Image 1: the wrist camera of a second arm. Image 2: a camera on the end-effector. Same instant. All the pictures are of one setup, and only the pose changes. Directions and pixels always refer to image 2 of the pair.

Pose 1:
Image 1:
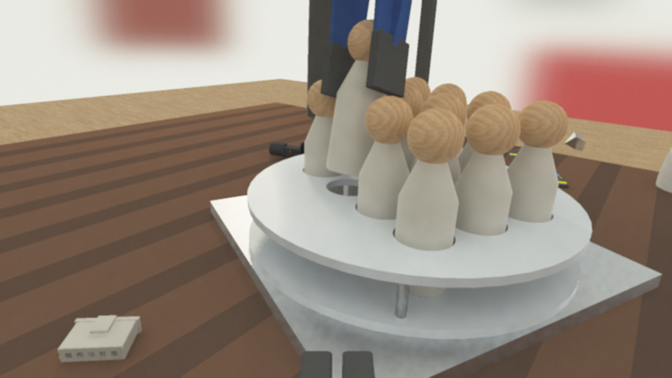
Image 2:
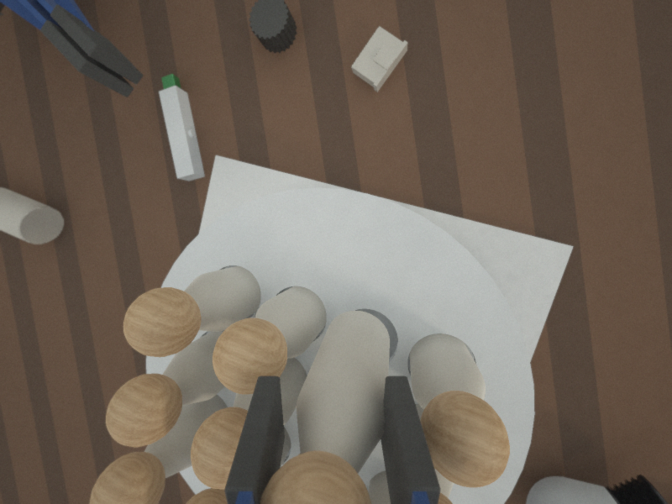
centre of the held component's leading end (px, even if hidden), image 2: [357, 339]
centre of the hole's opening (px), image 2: [366, 339]
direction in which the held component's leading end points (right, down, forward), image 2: [0.20, -0.24, 0.95]

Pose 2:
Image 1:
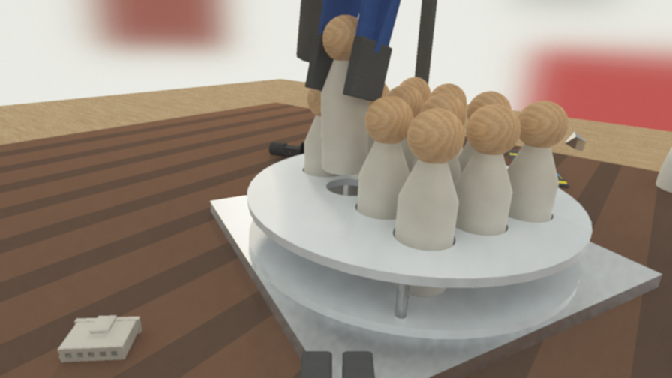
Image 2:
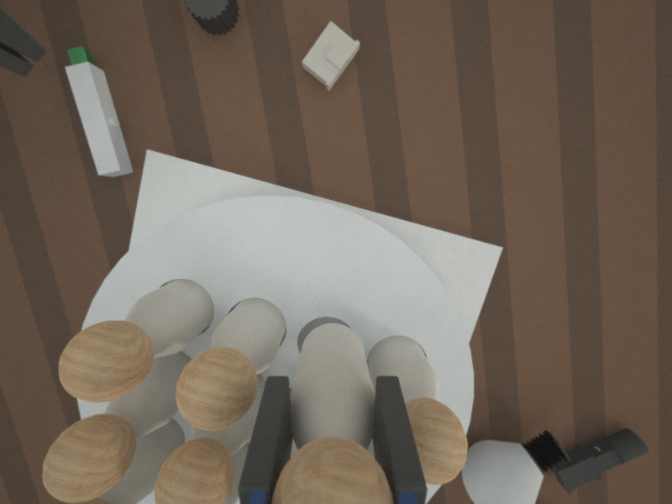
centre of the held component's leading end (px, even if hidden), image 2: [332, 353]
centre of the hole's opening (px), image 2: [326, 346]
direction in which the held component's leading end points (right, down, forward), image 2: [0.00, -0.09, 1.00]

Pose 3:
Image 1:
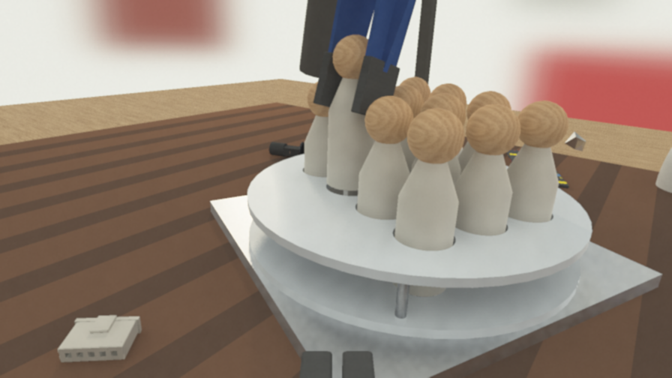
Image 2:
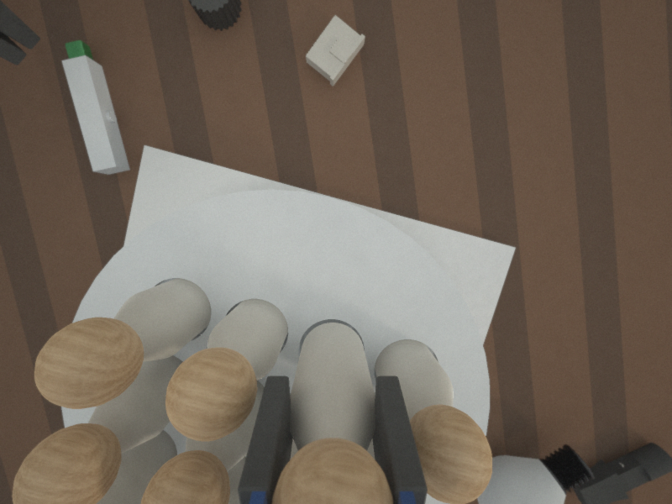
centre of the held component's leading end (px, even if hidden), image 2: [332, 352]
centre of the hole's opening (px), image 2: [331, 351]
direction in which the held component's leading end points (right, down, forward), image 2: [0.00, -0.10, 0.99]

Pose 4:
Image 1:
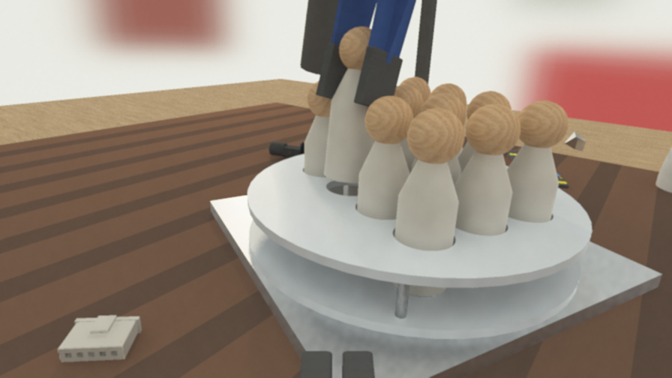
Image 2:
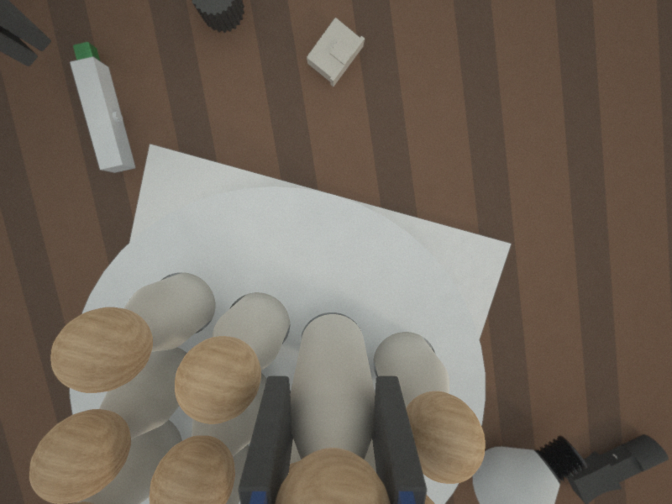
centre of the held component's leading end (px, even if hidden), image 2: [332, 343]
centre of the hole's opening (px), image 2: [331, 343]
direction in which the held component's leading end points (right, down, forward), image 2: [0.00, -0.20, 0.98]

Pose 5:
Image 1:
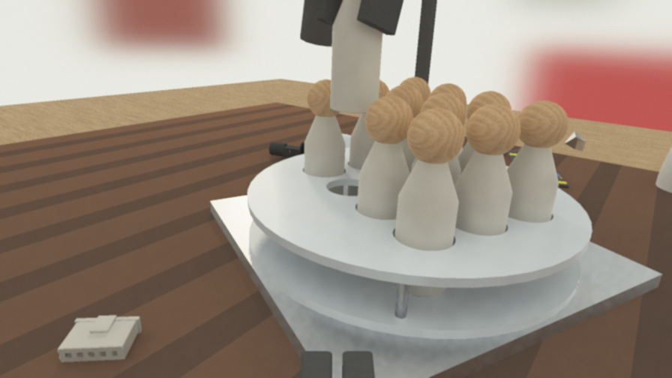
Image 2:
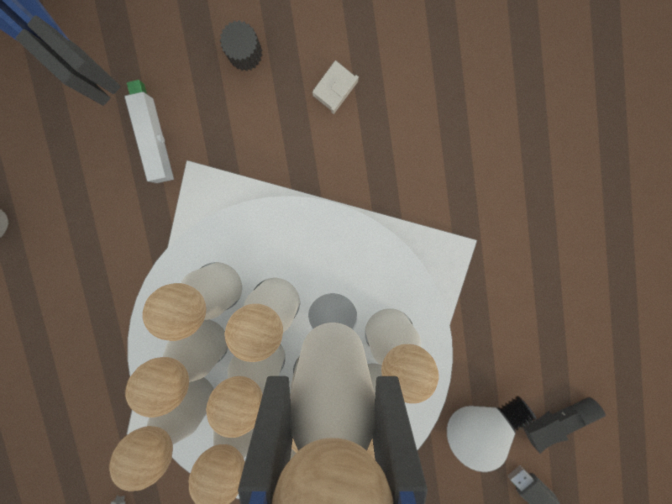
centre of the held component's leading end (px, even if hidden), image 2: [332, 352]
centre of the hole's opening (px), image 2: [332, 317]
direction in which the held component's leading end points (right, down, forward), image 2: [0.00, -0.10, 0.99]
